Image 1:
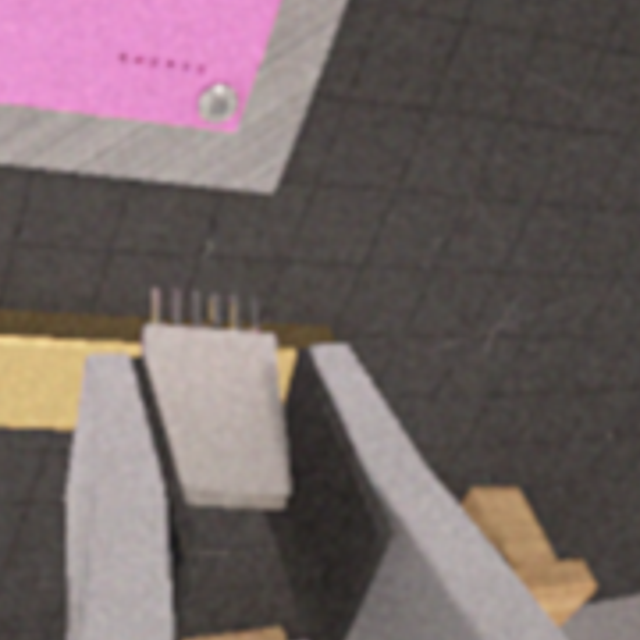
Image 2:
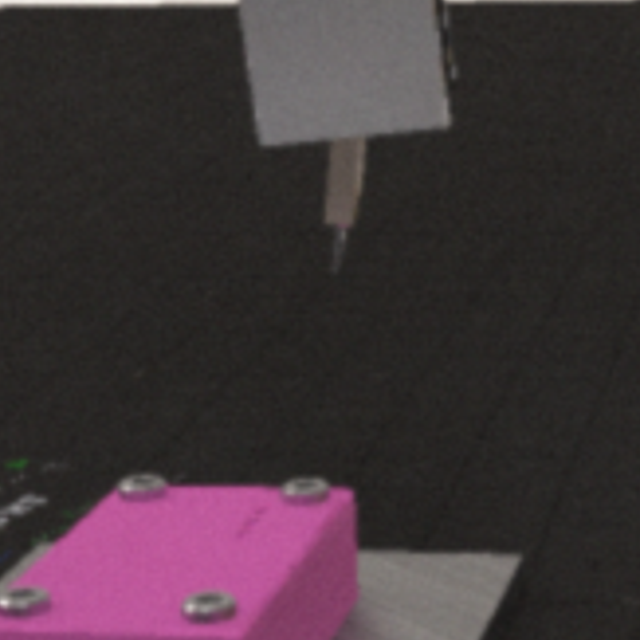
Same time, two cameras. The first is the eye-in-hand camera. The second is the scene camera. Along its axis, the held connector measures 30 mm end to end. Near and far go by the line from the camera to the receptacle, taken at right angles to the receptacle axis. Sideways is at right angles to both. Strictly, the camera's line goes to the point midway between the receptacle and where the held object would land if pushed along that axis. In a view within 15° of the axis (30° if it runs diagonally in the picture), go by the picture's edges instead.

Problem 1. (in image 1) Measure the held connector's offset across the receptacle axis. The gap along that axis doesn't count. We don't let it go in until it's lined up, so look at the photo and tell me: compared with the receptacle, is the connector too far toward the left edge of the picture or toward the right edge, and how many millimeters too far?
Toward the left edge, 8 mm
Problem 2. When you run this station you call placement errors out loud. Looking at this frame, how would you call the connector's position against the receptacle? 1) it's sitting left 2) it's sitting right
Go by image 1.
1
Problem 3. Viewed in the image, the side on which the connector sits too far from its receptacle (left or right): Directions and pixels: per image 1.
Left
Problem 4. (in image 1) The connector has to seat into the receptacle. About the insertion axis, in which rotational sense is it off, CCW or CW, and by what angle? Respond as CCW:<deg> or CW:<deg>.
CCW:9.2
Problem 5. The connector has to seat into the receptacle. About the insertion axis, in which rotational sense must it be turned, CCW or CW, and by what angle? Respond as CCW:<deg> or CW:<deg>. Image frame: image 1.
CW:9.2
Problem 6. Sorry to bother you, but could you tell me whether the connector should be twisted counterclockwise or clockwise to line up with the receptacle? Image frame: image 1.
Clockwise
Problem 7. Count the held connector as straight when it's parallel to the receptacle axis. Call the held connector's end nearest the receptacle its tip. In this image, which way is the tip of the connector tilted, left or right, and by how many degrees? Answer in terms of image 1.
Right, 13.6 degrees
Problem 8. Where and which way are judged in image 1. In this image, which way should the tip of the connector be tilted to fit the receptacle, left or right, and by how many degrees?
Left, 13.6 degrees
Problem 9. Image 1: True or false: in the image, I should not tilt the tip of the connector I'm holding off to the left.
False
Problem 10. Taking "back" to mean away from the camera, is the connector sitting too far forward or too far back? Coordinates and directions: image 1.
too far back
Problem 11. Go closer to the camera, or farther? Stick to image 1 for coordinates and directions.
Closer.
